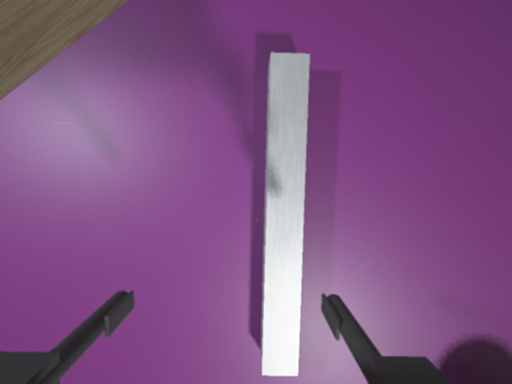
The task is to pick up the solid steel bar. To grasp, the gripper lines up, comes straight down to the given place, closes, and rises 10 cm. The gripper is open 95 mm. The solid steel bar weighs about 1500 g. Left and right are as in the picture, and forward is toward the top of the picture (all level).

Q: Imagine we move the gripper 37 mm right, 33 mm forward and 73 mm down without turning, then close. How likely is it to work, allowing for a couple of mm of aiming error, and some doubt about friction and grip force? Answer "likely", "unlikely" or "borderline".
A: borderline

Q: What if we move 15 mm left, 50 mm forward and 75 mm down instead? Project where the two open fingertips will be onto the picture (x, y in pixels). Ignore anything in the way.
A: [154, 190] and [277, 193]

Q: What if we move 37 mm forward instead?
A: [132, 226] and [322, 230]
